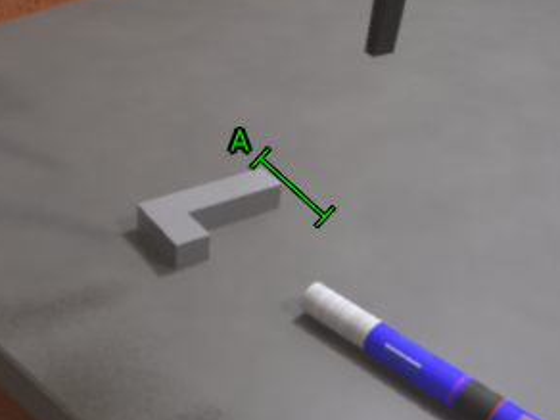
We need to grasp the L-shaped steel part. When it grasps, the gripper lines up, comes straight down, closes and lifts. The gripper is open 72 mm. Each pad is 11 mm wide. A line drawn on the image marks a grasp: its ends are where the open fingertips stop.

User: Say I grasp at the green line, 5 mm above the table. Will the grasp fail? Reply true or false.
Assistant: true
